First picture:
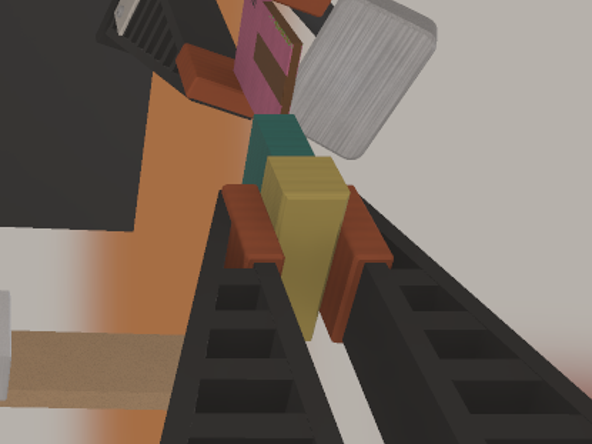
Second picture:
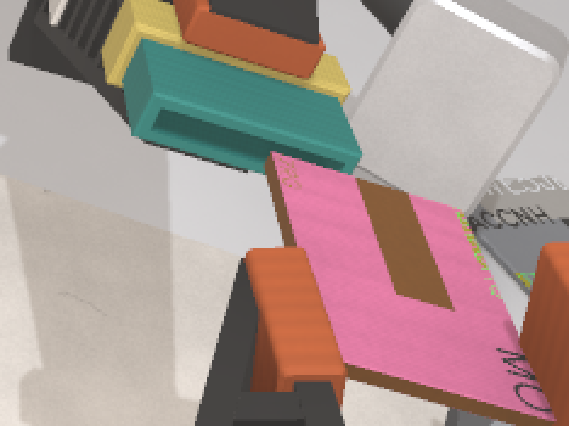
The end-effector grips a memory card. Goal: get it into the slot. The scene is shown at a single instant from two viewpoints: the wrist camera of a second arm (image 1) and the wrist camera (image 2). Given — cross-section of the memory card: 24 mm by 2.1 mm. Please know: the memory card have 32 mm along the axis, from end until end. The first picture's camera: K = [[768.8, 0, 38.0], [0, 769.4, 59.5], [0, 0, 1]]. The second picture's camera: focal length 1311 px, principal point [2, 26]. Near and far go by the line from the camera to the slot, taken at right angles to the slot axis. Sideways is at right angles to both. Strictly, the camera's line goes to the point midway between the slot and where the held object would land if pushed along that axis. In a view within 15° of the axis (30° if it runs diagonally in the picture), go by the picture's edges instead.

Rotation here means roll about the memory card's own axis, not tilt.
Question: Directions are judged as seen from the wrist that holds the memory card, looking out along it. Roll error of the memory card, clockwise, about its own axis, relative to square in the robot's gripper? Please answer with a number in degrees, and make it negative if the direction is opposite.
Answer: +20
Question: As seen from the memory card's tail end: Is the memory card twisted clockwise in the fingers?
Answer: yes
